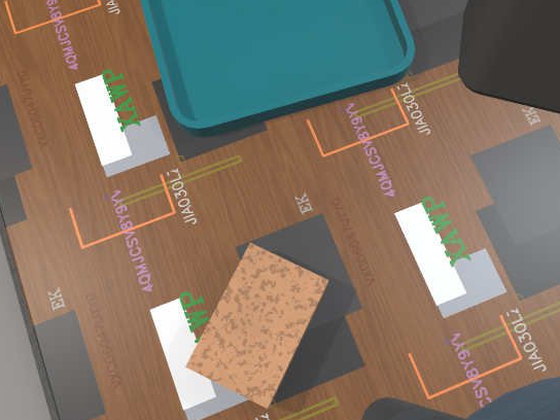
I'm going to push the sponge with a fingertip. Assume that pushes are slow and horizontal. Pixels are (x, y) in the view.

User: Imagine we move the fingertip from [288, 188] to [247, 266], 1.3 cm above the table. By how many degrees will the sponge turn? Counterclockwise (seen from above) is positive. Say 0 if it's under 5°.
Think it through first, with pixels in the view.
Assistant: In the view, it goes mostly down.
The center of mass is at [260, 323].
The push's line passes left of the center of mass.
Pushing down, left of the center of mass, turns it counterclockwise.
Answer: 13
